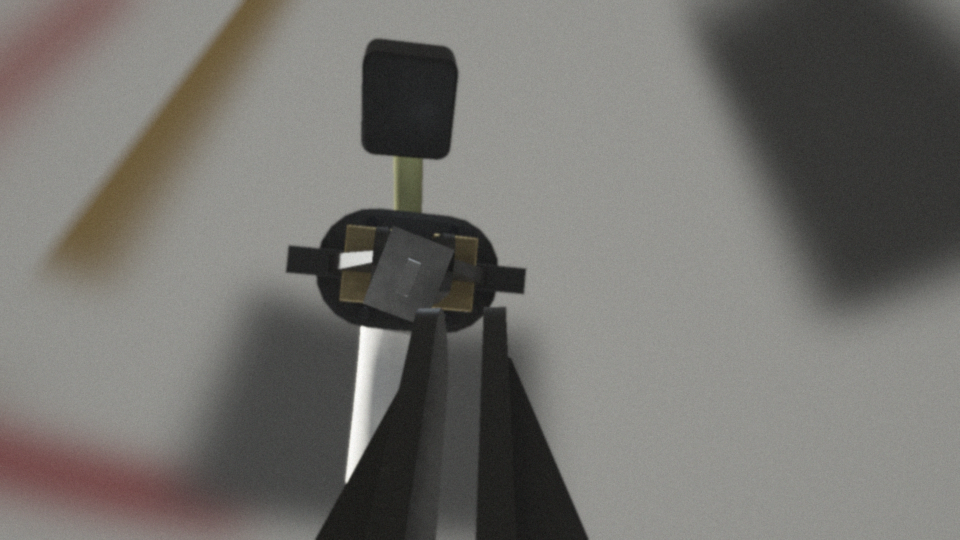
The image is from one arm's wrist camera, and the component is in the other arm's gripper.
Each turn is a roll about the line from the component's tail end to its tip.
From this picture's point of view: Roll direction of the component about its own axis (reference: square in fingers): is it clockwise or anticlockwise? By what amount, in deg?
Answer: 16 deg clockwise
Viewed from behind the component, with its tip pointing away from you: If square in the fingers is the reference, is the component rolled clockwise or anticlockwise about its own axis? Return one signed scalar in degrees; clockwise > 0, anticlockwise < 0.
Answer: -16
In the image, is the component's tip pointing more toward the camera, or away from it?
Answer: toward
